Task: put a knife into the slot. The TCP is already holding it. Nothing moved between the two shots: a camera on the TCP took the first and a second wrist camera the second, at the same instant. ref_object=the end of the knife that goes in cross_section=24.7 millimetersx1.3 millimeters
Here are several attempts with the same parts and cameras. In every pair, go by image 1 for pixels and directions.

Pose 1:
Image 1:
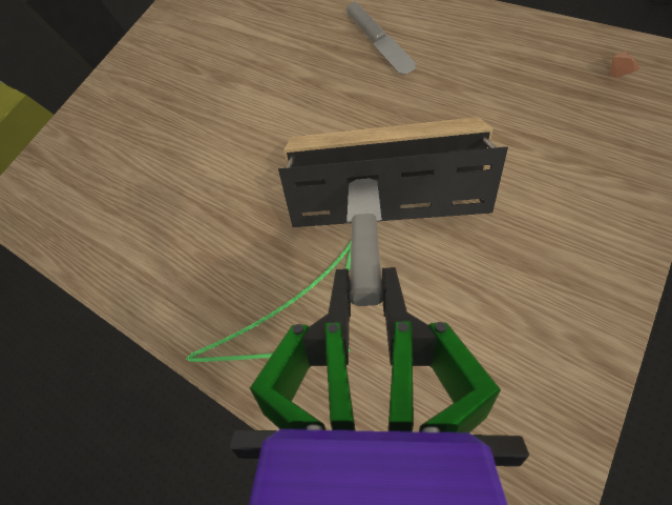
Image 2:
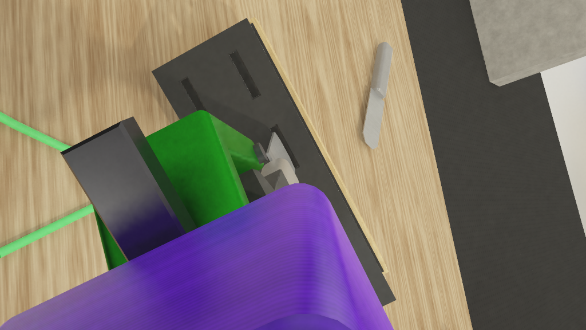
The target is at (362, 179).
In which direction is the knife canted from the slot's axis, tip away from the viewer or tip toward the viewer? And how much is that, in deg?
0°
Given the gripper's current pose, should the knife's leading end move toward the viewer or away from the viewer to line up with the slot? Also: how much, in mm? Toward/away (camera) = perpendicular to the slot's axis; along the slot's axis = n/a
0 mm
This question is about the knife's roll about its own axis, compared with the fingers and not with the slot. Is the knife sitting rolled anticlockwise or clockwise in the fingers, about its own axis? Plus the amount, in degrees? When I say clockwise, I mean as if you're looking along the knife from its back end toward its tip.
anticlockwise, 2°

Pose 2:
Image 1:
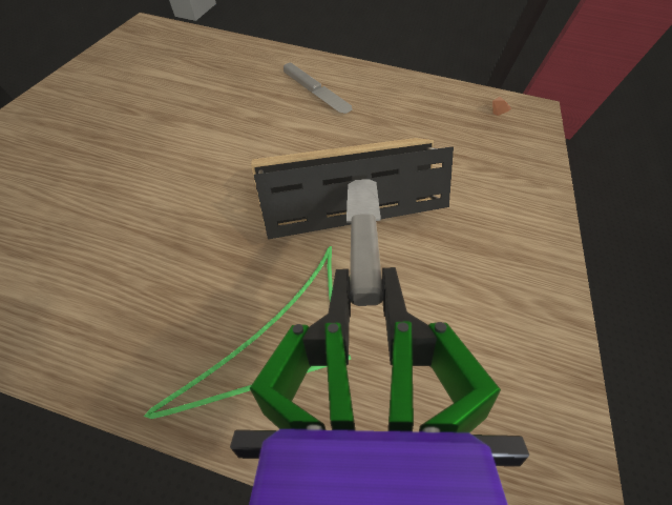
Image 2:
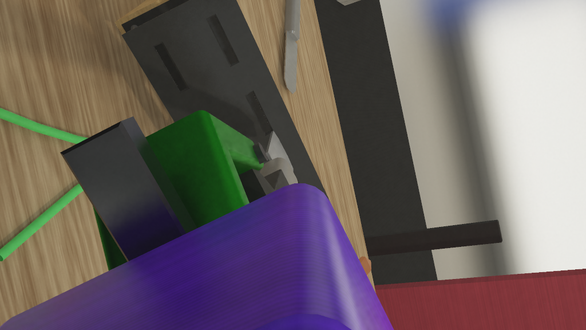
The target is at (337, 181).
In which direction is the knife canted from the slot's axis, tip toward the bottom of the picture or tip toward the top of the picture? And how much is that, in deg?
up, 13°
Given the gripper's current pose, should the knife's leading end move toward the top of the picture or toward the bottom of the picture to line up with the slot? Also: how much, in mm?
down, 3 mm
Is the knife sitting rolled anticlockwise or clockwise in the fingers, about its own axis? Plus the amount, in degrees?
anticlockwise, 1°

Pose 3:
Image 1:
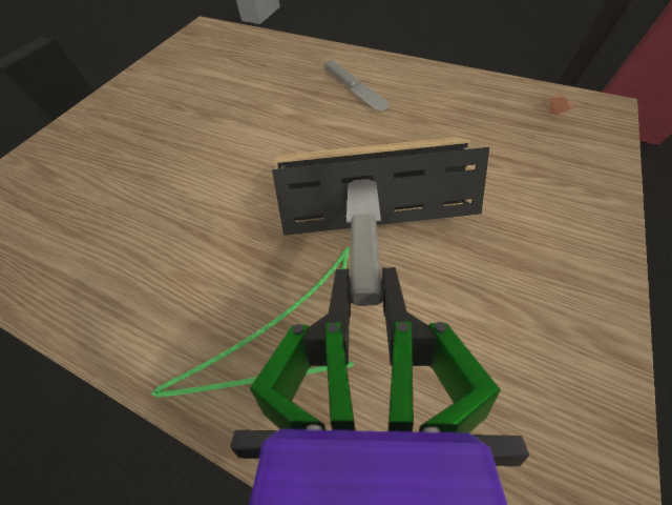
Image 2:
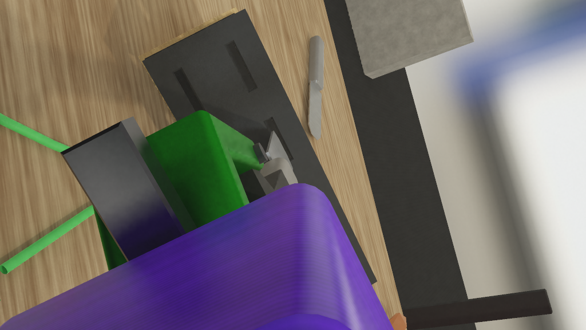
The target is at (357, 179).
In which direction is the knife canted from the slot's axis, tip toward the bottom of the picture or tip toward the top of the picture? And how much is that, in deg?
up, 13°
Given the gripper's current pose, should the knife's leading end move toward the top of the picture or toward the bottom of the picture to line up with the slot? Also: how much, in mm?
0 mm
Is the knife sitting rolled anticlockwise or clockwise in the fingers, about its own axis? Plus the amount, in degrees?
0°
